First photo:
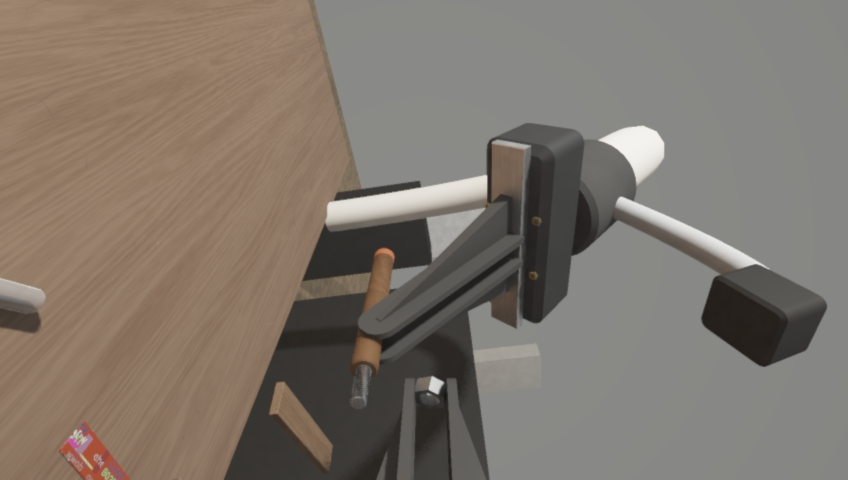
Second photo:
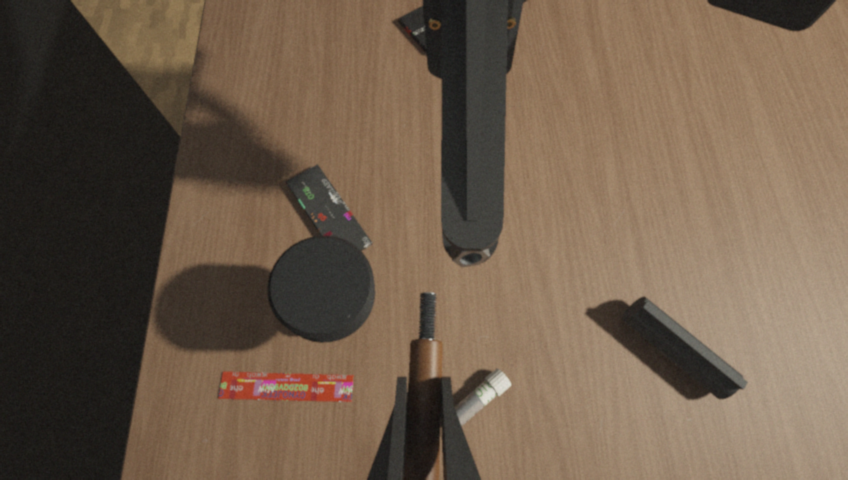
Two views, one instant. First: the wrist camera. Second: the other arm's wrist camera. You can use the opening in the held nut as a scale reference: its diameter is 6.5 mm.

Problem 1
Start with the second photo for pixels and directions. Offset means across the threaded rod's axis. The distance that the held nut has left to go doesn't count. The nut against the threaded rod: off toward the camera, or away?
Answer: toward the camera
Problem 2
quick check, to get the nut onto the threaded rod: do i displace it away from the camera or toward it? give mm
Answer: away from the camera, 26 mm
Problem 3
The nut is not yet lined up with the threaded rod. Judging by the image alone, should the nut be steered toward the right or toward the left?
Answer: Toward the left
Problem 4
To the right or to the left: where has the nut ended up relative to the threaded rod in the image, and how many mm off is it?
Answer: To the right, 13 mm
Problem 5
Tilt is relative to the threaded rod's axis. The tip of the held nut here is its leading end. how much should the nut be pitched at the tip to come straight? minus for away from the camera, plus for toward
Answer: -12.6°
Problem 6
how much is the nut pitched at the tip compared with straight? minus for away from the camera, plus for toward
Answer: +12.6°
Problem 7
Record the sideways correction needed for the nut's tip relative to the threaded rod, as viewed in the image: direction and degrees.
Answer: Left, 10.4°
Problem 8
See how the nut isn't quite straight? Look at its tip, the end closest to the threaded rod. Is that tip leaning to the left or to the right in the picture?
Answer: Right
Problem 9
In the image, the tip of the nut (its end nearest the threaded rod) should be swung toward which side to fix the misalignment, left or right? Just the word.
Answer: left
